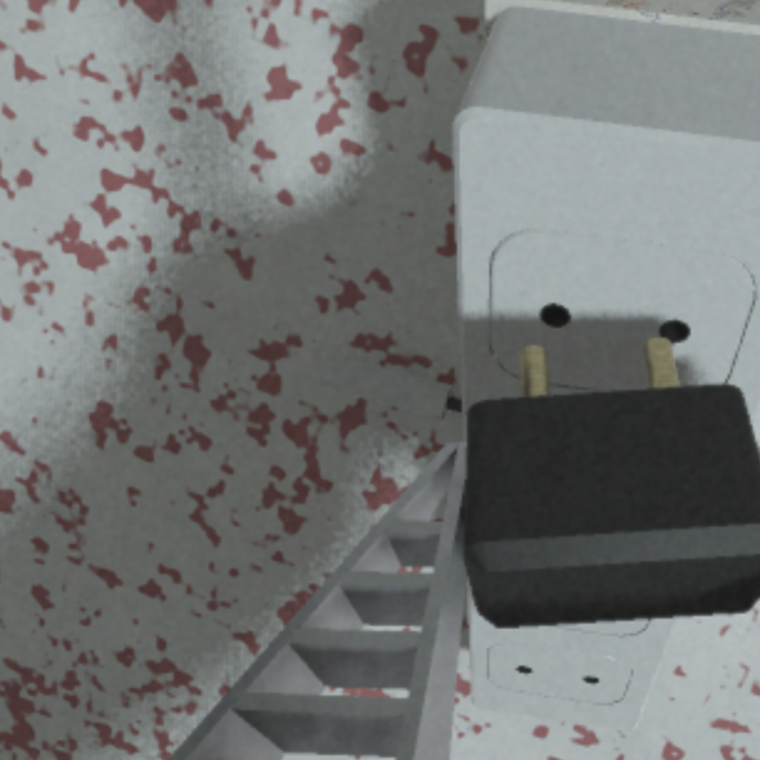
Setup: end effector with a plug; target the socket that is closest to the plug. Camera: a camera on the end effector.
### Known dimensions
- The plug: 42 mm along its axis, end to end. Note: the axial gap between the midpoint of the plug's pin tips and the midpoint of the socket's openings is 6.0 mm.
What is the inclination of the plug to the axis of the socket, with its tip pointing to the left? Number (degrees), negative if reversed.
10
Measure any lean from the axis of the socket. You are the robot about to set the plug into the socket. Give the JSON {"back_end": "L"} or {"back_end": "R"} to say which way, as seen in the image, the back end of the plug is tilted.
{"back_end": "R"}
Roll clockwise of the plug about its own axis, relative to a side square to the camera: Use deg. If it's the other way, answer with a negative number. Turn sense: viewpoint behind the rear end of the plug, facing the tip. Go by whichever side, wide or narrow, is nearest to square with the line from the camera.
4
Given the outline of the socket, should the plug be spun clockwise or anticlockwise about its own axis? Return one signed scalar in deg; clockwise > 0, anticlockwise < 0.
7
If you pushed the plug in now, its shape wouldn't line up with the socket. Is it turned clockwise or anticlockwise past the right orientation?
It's turned anticlockwise past it.
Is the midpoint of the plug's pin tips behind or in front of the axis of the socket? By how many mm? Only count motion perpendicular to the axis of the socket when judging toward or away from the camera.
behind, 0.3 mm
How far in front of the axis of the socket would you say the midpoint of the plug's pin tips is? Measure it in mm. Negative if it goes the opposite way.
-0.3
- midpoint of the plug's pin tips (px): (595,349)
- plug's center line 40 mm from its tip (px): (621,580)
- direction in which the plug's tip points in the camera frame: [-0.04, -0.75, 0.66]
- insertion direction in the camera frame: [0.13, -0.74, 0.66]
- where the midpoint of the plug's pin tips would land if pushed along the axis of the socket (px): (598,323)
